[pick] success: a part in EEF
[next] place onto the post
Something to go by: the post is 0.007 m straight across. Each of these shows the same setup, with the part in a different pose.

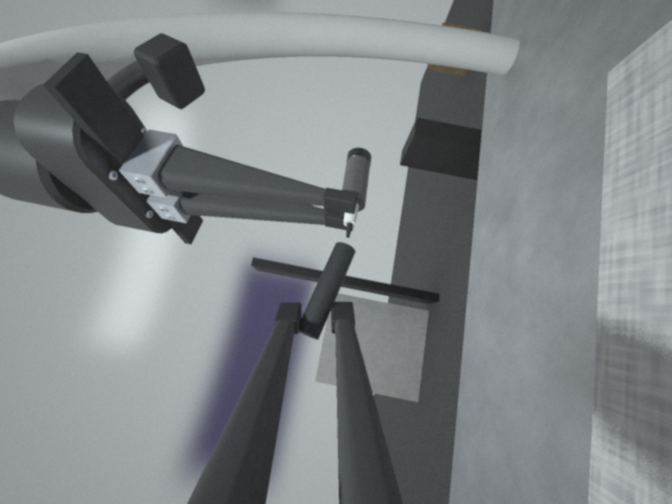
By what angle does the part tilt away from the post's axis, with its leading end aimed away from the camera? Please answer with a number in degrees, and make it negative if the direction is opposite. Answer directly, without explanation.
-5
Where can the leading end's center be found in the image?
(345, 247)
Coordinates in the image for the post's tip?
(347, 236)
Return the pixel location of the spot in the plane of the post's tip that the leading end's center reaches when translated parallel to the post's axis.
(347, 236)
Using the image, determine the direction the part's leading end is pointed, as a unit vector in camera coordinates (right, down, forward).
[0.38, -0.85, 0.37]

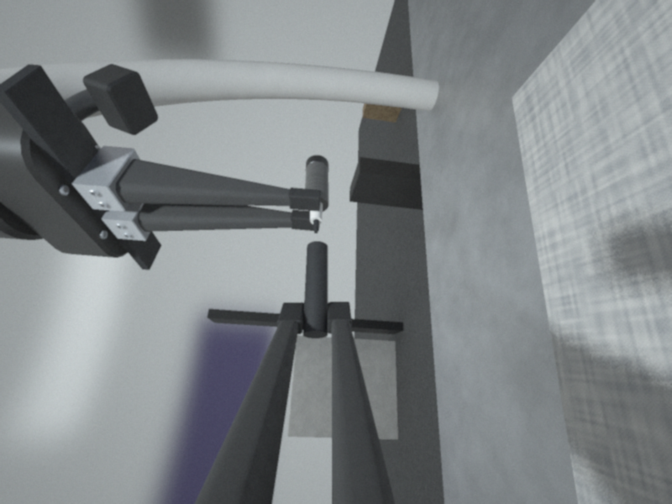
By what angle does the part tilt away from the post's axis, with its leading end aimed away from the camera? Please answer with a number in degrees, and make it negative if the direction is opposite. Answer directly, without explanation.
-4
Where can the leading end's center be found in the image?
(317, 246)
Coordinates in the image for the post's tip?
(316, 232)
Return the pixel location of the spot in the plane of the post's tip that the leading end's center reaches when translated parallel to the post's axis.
(317, 233)
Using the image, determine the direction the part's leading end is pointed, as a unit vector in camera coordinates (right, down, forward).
[-0.01, -0.85, 0.53]

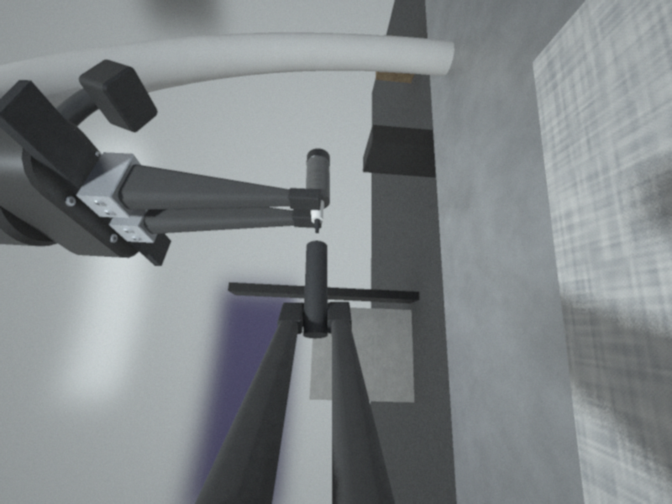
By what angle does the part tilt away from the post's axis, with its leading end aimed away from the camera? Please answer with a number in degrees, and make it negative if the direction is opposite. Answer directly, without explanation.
0
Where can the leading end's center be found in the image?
(316, 245)
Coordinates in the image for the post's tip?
(317, 232)
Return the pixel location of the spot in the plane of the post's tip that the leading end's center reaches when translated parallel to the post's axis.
(317, 232)
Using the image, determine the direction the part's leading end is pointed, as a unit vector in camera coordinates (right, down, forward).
[-0.02, -0.87, 0.50]

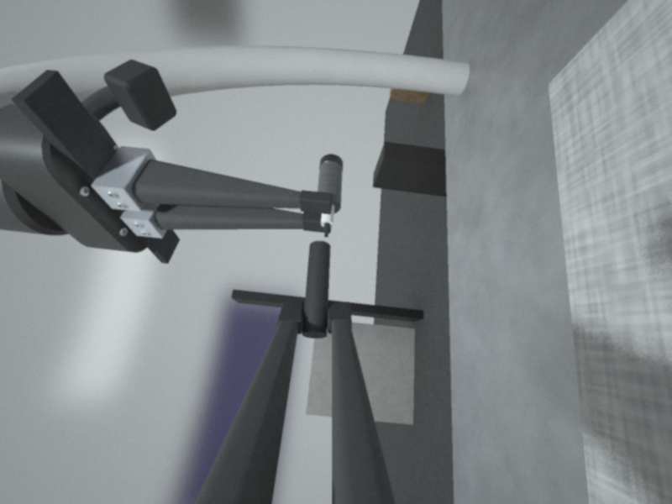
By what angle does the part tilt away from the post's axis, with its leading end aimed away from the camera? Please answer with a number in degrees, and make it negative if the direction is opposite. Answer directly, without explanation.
-2
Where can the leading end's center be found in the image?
(320, 245)
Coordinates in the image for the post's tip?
(326, 236)
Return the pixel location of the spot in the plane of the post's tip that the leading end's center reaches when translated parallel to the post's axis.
(320, 237)
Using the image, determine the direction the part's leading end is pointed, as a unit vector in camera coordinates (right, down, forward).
[0.03, -0.86, 0.50]

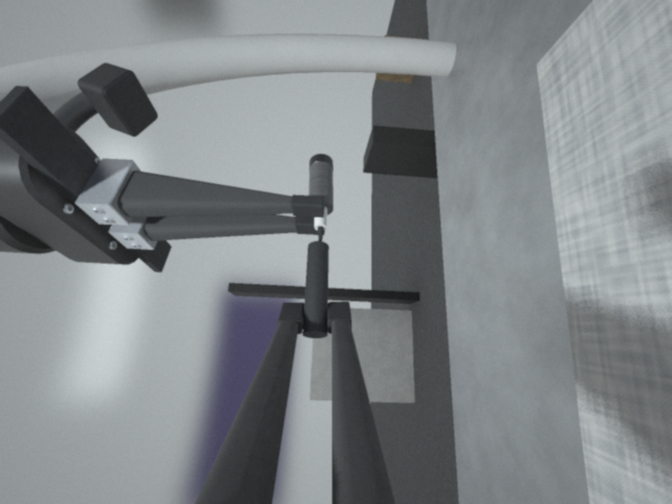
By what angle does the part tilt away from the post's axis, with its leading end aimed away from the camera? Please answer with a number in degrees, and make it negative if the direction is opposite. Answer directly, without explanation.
1
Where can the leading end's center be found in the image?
(318, 246)
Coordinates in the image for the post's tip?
(320, 240)
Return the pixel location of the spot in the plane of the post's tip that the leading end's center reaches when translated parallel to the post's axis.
(318, 241)
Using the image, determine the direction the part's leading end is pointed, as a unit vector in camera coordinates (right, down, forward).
[0.00, -0.86, 0.52]

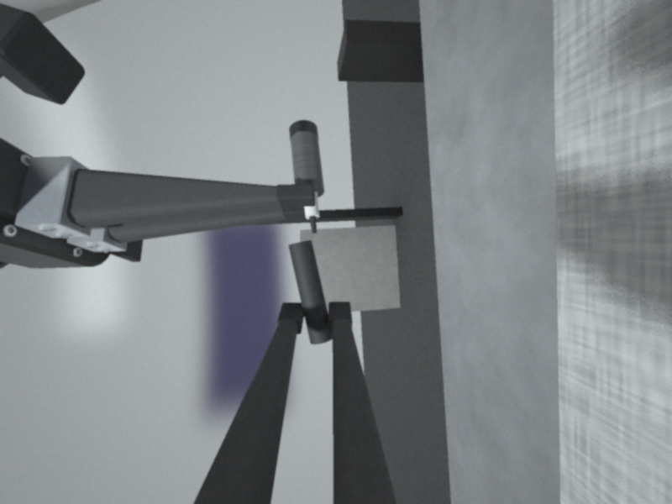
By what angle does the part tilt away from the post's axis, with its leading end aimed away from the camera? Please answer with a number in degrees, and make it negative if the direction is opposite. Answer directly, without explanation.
-14
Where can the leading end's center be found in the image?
(299, 242)
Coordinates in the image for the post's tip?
(314, 232)
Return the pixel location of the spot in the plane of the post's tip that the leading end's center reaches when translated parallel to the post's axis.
(299, 234)
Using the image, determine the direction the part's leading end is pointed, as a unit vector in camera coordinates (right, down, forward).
[-0.22, -0.98, -0.01]

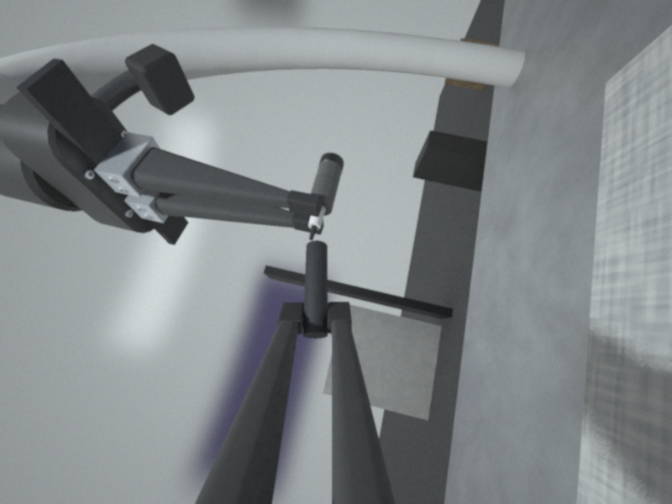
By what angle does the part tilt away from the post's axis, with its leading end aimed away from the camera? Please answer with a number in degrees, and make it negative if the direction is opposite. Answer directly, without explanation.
3
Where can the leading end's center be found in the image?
(316, 245)
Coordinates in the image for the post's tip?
(310, 239)
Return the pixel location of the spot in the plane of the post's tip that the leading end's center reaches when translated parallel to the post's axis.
(317, 242)
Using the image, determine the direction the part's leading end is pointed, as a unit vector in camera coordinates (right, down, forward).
[-0.02, -0.87, 0.50]

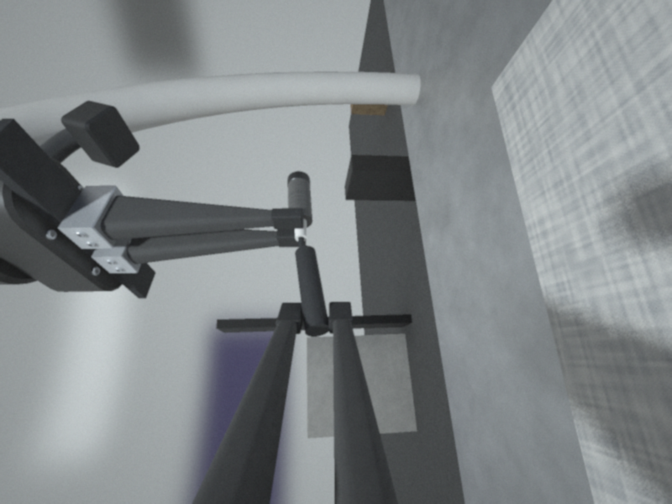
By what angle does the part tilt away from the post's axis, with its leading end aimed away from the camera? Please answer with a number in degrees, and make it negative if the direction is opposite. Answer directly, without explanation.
6
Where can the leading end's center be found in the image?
(305, 252)
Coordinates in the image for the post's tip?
(301, 249)
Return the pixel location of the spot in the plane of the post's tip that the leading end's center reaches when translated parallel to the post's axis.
(305, 248)
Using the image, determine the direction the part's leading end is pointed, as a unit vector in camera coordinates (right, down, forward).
[-0.18, -0.74, 0.65]
